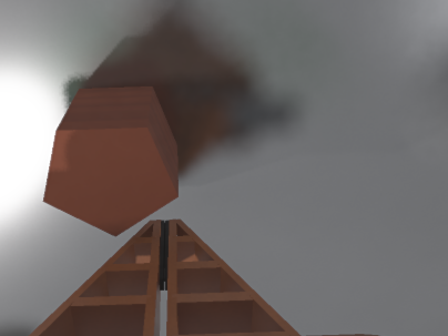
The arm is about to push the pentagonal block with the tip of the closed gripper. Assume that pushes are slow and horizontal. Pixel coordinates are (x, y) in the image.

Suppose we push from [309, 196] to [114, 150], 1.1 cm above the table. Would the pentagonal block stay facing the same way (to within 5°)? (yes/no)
yes

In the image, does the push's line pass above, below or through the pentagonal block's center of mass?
Through it

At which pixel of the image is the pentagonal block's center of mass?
[115, 154]
